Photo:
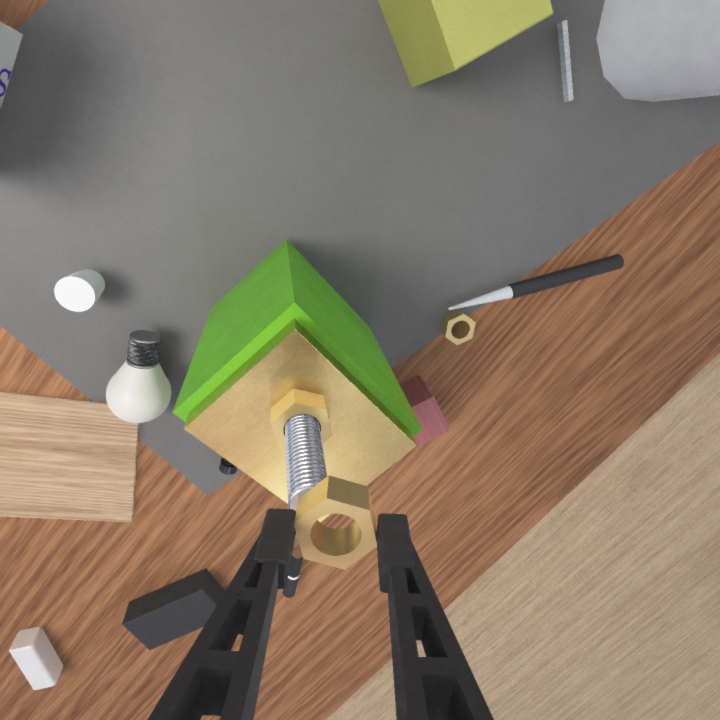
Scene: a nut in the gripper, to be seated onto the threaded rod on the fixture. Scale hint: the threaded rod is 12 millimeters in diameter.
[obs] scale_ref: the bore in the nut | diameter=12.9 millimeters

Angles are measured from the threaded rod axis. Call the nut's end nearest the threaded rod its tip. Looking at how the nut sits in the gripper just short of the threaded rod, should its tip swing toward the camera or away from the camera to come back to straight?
Its tip should swing 7° toward the camera.

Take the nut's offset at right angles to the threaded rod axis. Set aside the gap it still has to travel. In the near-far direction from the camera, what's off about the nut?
It's too far from the camera.

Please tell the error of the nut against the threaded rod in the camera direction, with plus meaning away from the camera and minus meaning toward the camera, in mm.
+1 mm

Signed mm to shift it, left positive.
7 mm

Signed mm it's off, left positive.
-7 mm

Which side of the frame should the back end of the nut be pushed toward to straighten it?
Right
